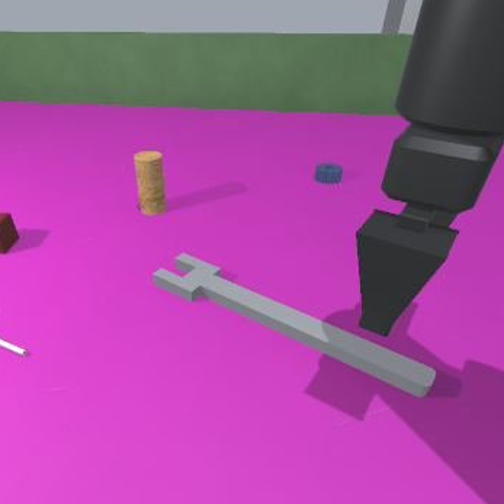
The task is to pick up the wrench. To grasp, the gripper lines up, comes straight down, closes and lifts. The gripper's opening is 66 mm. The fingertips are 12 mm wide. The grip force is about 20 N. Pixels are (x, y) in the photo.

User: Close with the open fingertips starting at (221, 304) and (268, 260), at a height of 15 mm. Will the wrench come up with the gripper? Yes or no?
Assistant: No
